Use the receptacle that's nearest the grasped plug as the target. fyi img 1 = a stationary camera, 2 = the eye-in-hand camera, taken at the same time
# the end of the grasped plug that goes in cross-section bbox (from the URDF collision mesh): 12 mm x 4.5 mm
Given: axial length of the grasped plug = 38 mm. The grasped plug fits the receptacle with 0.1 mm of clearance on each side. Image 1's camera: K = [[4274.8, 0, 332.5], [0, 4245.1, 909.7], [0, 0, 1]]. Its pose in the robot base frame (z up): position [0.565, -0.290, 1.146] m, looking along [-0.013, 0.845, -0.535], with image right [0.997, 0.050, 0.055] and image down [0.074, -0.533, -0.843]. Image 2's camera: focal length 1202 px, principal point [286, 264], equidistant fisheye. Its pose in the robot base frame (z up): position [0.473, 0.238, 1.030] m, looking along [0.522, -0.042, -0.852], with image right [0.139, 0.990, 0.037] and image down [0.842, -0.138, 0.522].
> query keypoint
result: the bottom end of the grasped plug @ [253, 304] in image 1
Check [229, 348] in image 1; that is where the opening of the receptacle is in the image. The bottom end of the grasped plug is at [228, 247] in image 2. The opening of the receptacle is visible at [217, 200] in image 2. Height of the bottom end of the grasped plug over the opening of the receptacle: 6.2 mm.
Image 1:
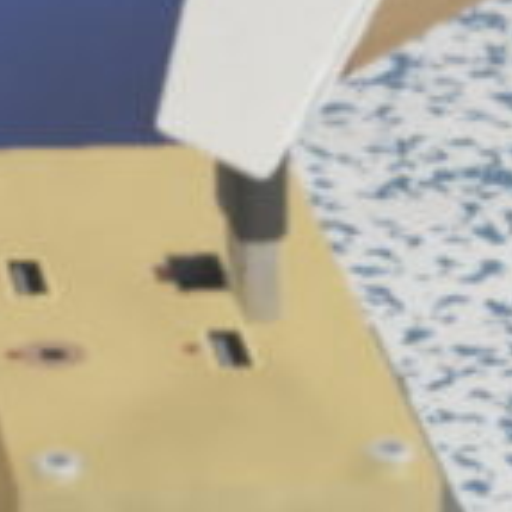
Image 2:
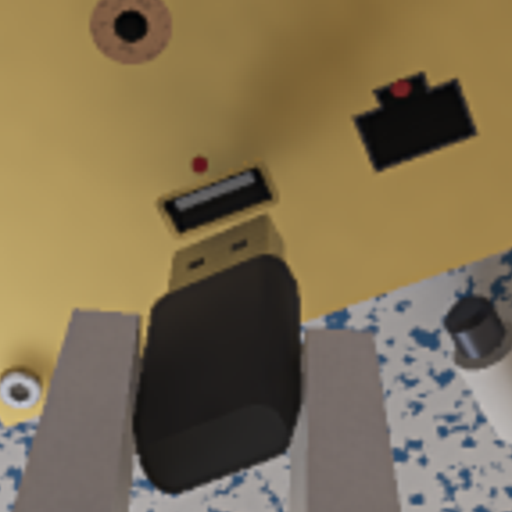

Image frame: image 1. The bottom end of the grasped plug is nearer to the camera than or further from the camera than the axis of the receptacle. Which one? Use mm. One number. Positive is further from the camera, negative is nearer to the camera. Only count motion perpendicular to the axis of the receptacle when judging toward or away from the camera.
0.7
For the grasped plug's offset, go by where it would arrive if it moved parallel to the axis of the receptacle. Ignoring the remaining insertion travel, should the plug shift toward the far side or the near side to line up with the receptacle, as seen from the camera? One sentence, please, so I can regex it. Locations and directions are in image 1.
It should shift toward the near side.
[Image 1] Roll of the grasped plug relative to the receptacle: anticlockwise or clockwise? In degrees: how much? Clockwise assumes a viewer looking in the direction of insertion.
anticlockwise, 3 deg
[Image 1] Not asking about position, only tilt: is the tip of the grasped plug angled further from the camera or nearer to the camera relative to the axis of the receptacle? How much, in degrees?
further, 1 deg
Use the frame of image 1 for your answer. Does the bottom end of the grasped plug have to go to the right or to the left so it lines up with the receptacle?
left
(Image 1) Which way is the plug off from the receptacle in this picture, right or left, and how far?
Right, 2.9 mm
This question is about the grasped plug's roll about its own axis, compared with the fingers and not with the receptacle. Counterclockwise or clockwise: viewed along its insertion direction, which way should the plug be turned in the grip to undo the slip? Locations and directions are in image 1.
It should be turned clockwise in the grip.
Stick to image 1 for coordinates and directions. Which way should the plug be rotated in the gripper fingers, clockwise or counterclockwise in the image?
Clockwise
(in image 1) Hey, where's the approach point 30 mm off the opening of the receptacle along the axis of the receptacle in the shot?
[239, 136]
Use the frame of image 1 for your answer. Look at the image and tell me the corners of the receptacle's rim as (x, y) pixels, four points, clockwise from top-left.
[204, 329], [239, 328], [255, 367], [220, 369]
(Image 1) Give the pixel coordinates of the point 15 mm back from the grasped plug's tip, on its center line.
[251, 199]
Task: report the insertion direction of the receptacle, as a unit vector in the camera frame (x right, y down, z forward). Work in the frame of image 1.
[-0.06, 0.84, 0.53]
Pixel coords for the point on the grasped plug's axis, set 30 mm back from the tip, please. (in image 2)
[217, 397]
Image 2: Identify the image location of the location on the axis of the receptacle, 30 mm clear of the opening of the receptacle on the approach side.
[213, 350]
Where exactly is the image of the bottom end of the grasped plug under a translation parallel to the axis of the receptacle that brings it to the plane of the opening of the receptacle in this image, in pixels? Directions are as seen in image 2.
[228, 220]
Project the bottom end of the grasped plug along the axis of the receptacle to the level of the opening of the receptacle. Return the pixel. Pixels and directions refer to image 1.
[251, 347]
